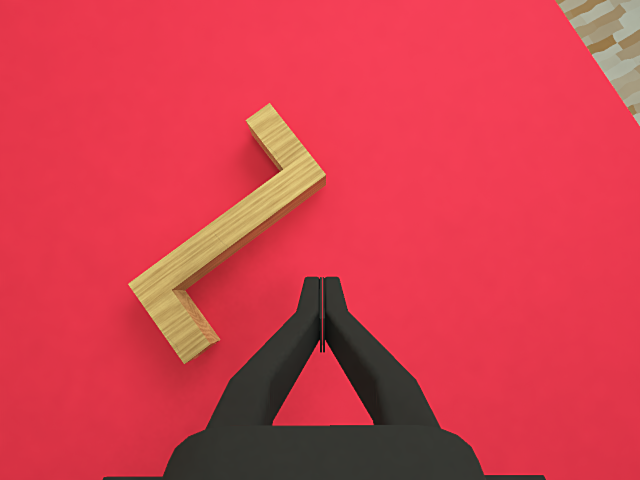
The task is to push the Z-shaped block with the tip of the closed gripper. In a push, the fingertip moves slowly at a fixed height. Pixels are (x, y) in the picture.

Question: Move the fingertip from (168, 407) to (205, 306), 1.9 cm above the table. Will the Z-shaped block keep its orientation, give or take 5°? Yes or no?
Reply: Yes
